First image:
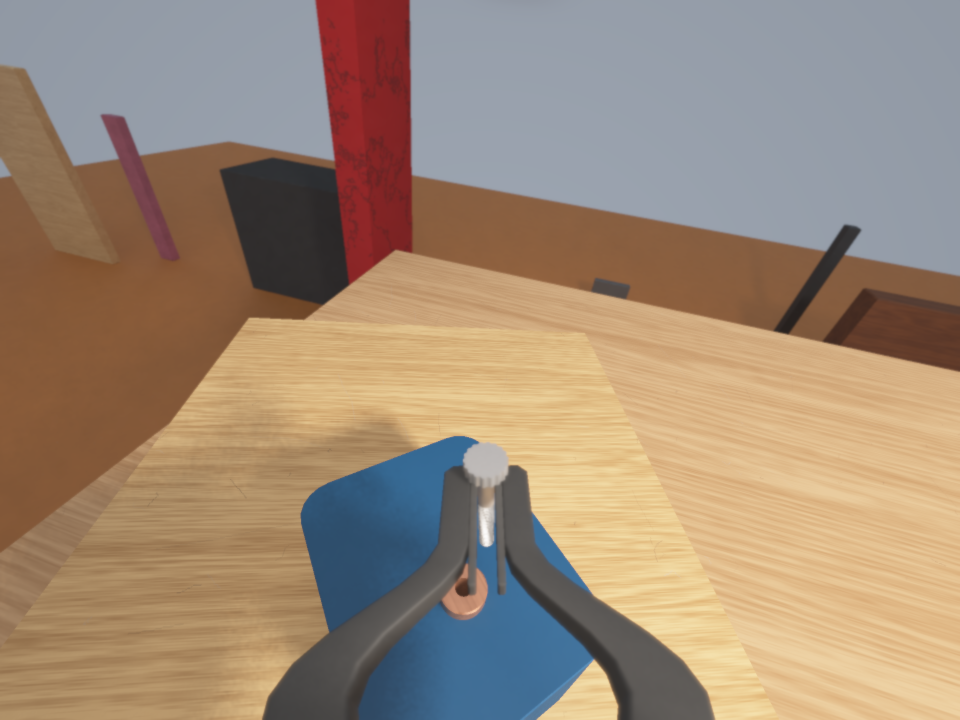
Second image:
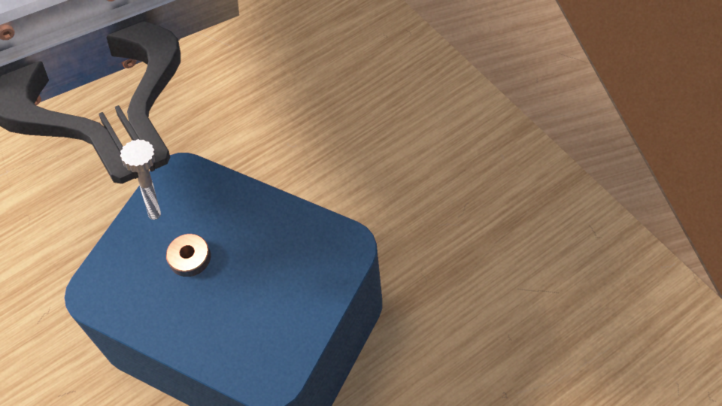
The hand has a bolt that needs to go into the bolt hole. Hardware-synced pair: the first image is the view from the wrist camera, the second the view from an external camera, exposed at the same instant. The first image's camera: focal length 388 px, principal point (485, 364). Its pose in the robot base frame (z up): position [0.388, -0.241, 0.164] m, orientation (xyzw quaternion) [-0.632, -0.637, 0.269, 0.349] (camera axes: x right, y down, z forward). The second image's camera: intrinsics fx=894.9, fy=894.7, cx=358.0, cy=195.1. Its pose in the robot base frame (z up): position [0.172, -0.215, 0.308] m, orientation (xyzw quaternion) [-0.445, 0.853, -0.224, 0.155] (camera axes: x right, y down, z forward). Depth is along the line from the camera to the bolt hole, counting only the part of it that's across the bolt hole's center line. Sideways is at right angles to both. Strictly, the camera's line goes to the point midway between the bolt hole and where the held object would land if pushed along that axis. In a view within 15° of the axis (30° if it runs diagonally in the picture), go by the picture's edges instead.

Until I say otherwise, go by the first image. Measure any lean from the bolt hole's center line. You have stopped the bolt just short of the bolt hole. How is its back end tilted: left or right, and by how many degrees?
Left, 6°

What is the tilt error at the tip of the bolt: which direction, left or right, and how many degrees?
Right, 6°
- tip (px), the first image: (486, 539)
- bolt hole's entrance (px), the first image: (463, 587)
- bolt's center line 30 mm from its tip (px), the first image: (485, 467)
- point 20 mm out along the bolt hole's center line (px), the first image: (468, 555)
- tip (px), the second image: (154, 214)
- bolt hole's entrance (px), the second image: (186, 251)
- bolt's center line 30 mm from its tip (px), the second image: (138, 158)
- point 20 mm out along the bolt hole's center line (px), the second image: (173, 223)
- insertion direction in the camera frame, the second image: [0.07, 0.52, 0.85]
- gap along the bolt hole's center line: 29.4 mm
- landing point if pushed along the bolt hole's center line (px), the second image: (176, 257)
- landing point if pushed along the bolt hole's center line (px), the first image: (476, 588)
